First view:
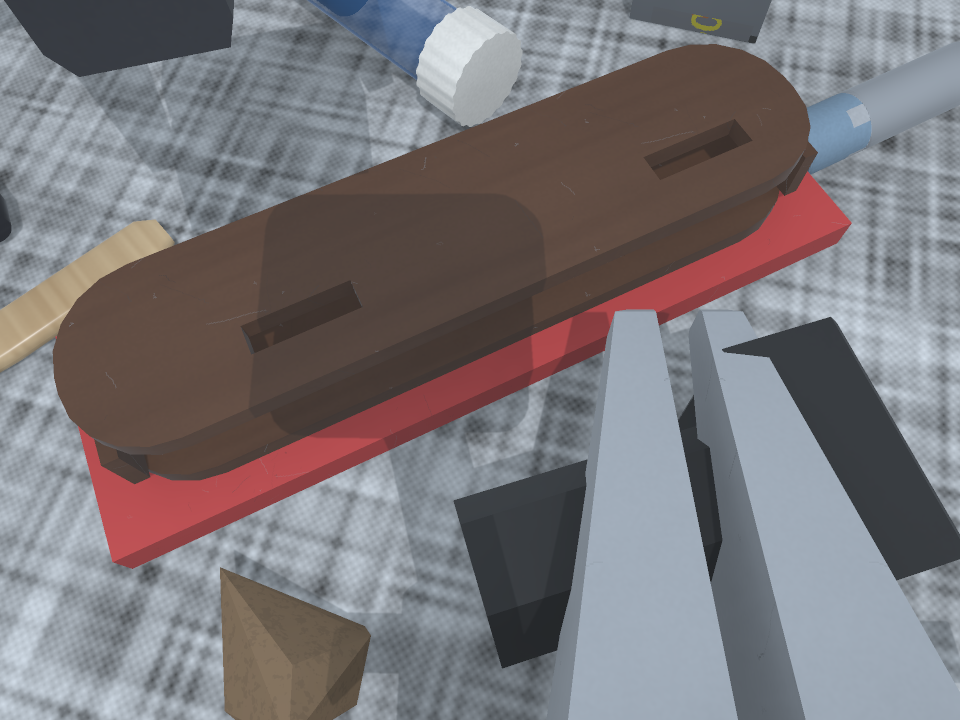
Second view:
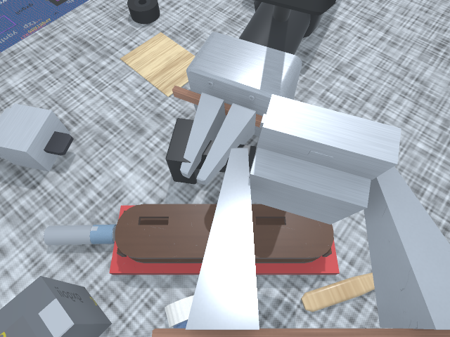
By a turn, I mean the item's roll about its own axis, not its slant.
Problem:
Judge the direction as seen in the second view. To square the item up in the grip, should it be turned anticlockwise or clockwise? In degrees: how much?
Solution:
16.7 deg anticlockwise
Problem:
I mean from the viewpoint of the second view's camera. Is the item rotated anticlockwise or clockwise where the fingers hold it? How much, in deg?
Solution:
16.7 deg clockwise
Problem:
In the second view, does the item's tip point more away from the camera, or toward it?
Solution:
away
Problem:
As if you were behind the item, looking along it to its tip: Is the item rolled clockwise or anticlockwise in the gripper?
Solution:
clockwise
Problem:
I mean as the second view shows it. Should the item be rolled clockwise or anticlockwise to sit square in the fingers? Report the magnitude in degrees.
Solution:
16.7 deg anticlockwise
